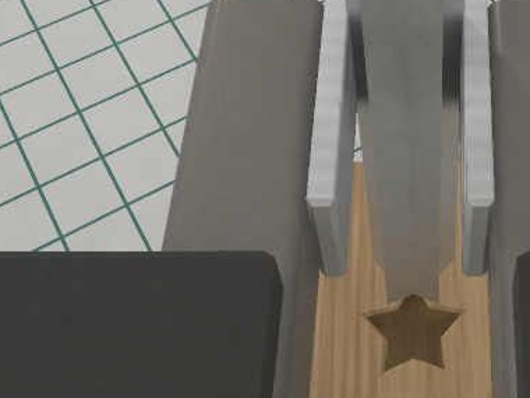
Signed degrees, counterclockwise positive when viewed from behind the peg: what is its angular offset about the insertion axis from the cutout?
-2.0
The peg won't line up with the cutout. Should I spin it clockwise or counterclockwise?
Spin it 2.0° counterclockwise.
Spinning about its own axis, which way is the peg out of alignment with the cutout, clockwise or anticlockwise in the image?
It's out clockwise.
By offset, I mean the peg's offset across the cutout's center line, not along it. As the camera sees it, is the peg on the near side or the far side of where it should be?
the far side
